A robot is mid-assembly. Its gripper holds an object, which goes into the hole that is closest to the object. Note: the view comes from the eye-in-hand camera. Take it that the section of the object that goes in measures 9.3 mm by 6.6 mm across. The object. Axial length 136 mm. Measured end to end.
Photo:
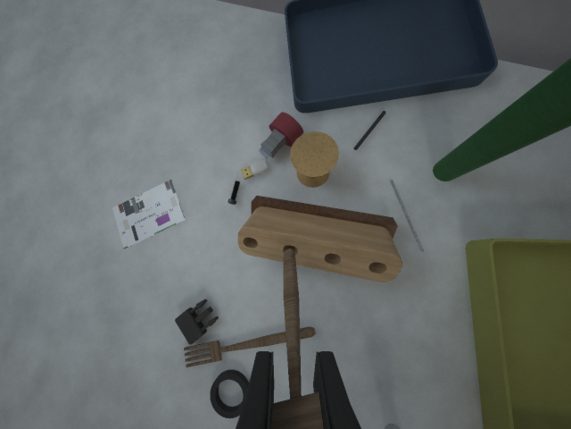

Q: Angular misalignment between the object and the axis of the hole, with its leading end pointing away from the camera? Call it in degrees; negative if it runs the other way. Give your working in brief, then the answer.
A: Leading end at x=289, y=250
50 mm back along its center line: x=291, y=298
If it were straight, that would be at x=273, y=301
The difference has a component of 7.0 px nearer to the camera
At about 1.15 px/mm, that's 7.0 / 1.15 = 6.1 mm
Its rear end leans asin(6.1 / 50) = 7° that way, so its leading end points further from the camera
So: +7
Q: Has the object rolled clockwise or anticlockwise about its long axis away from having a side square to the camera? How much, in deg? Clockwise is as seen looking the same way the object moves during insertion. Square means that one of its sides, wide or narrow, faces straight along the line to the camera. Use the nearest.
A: 22° anticlockwise
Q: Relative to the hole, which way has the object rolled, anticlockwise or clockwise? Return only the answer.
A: Anticlockwise
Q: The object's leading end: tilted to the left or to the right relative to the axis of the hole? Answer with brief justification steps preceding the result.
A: Leading end at x=289, y=250
50 mm back along its center line: x=291, y=298
If it were straight, that would be at x=273, y=301
The difference has a component of 16.1 px to the right
At about 1.73 px/mm, that's 16.1 / 1.73 = 9.3 mm
Its rear end leans asin(9.3 / 50) = 11° that way, so its leading end points to the left
So: Left
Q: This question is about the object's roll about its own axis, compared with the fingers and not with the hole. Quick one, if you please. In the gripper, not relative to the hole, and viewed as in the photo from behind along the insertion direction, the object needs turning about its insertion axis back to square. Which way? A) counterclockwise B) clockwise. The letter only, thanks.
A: B
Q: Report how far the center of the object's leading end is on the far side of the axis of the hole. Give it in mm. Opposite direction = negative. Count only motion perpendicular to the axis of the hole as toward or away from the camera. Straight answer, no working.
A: -6.1
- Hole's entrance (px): x=290, y=250
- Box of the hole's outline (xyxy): [282, 245, 298, 256]
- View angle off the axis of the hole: 38°
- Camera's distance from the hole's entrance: 17.5 cm
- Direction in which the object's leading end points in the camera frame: [0.00, -0.42, 0.91]
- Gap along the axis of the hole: 8.5 mm
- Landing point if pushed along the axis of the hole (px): x=291, y=244
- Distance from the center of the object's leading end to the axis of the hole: 6.2 mm
